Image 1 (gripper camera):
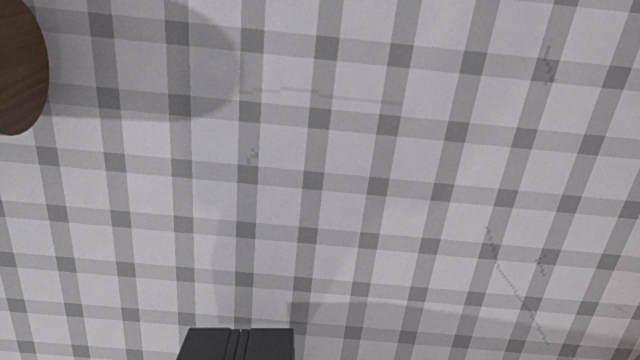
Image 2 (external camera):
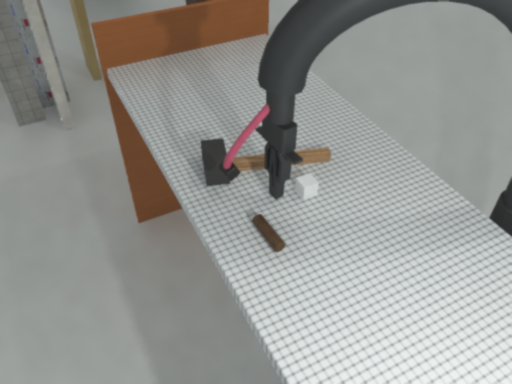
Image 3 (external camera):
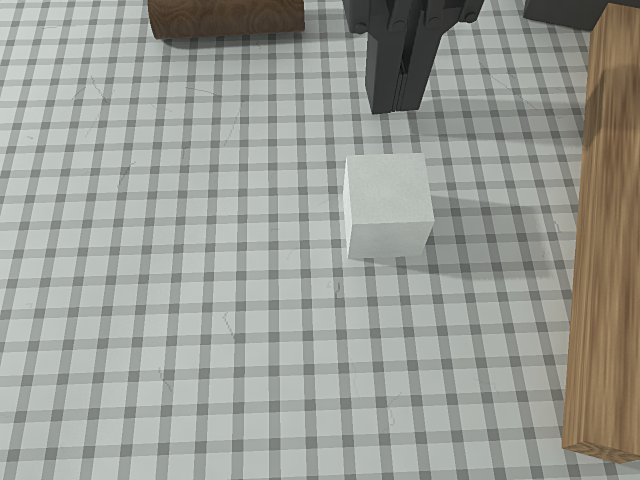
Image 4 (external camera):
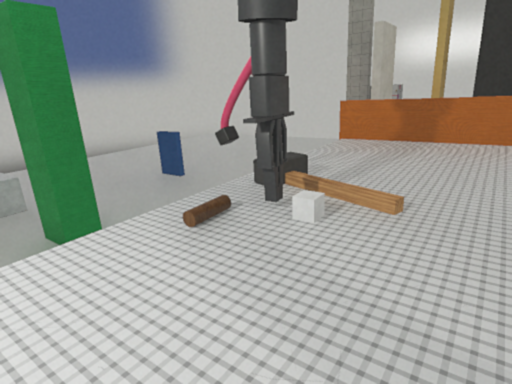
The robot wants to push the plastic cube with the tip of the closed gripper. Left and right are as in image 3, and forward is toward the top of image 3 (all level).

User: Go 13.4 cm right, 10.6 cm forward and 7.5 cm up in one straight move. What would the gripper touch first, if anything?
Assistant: Nothing
